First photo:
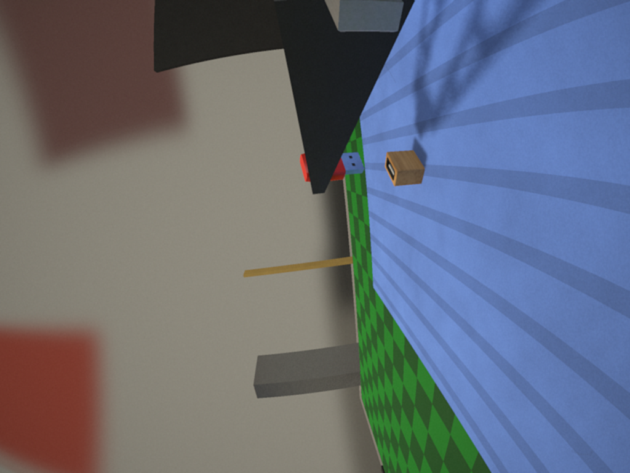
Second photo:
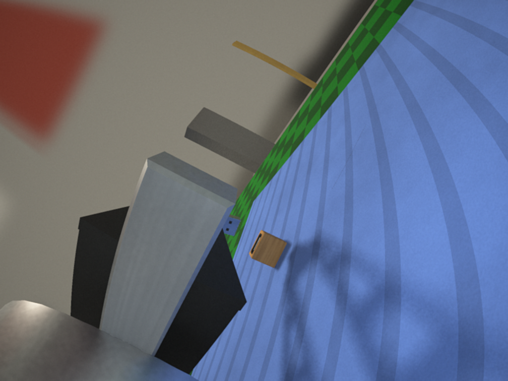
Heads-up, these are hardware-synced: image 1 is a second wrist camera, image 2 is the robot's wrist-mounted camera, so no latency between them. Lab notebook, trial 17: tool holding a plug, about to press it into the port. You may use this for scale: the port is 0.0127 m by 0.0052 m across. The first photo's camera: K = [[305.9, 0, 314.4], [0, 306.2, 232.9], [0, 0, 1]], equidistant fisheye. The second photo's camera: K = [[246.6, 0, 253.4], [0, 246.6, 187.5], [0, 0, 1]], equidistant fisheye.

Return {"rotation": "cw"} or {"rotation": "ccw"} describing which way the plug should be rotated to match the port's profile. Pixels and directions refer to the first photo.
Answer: {"rotation": "ccw"}
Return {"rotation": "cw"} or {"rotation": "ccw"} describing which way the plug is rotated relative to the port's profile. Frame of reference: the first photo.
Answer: {"rotation": "cw"}
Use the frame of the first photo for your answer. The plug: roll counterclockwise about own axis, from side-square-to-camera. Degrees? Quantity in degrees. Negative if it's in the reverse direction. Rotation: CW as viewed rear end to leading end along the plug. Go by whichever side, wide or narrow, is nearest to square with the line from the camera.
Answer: 35.7
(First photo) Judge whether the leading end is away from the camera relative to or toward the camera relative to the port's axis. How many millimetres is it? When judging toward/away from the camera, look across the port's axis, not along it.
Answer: Away, 2.3 mm
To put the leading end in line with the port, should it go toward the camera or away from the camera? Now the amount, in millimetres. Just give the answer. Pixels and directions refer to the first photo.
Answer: Toward, 2.3 mm
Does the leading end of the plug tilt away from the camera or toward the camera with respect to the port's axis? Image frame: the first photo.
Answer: Away
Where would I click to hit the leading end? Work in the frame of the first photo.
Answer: (360,162)
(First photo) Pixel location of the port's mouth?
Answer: (390,168)
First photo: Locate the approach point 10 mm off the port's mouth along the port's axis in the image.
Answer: (373,170)
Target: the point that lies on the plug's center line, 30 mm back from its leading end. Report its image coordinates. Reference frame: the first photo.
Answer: (309,167)
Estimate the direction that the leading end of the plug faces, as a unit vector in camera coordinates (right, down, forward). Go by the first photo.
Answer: [0.96, -0.15, 0.24]
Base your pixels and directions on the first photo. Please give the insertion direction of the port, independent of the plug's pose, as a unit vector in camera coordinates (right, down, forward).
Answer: [0.99, -0.13, 0.05]
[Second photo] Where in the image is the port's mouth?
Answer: (256,243)
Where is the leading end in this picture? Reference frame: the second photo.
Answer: (237,226)
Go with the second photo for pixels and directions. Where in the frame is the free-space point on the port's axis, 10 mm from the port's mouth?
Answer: (242,237)
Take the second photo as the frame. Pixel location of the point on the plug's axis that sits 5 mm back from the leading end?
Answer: (229,224)
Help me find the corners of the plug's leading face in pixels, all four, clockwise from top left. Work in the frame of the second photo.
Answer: (240,217), (240,220), (234,236), (233,232)
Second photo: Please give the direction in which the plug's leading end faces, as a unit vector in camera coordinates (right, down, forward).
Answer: [0.91, 0.31, 0.27]
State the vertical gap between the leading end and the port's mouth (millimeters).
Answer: 16.8 mm
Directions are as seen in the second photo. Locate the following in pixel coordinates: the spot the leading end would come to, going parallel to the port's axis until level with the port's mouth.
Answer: (260,237)
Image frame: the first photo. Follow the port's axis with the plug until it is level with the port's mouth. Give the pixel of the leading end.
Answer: (388,160)
